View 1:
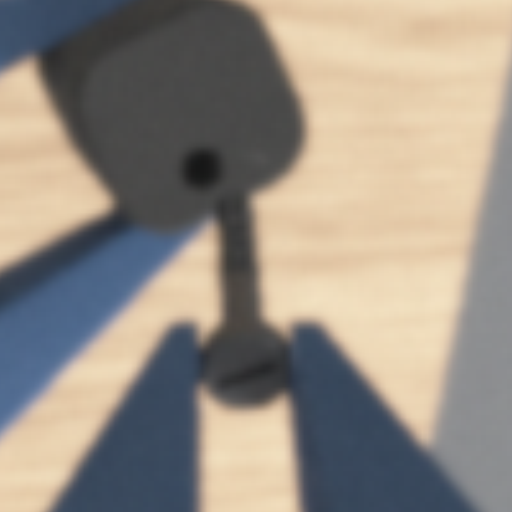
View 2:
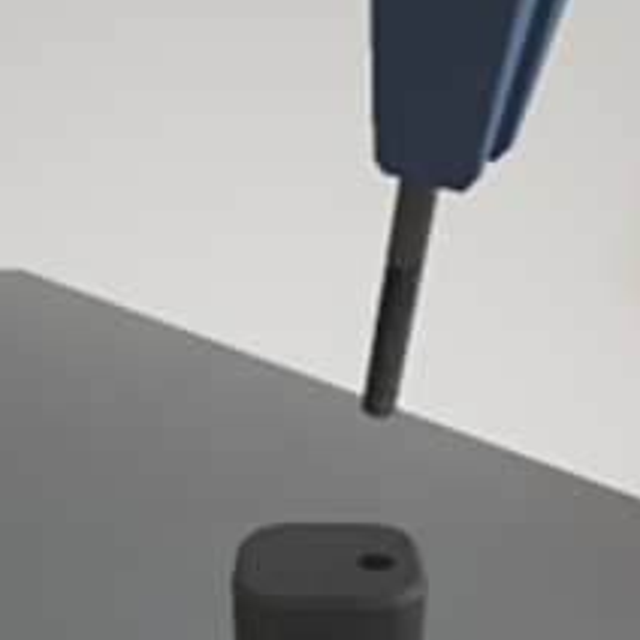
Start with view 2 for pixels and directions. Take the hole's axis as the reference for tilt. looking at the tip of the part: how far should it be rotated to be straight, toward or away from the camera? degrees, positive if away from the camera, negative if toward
-16.1°
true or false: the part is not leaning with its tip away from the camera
false
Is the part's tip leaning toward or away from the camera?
It's leaning away from the camera.
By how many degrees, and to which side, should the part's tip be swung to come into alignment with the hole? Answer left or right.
7.2 degrees, right
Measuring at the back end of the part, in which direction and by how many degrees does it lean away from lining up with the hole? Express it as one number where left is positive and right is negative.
-7.2°
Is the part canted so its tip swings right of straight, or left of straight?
Left
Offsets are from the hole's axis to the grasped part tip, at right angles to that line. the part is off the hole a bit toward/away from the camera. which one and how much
toward, 1.0 mm
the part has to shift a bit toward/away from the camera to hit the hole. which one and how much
away, 1.0 mm
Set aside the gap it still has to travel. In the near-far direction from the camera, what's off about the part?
It's too near the camera.
